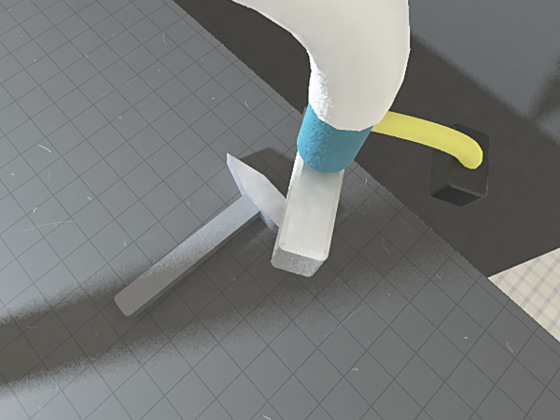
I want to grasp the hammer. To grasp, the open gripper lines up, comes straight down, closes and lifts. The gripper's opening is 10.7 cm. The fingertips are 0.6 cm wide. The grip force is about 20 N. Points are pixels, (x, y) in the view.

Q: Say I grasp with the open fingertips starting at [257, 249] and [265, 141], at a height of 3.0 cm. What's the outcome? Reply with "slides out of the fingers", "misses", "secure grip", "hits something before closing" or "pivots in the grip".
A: misses
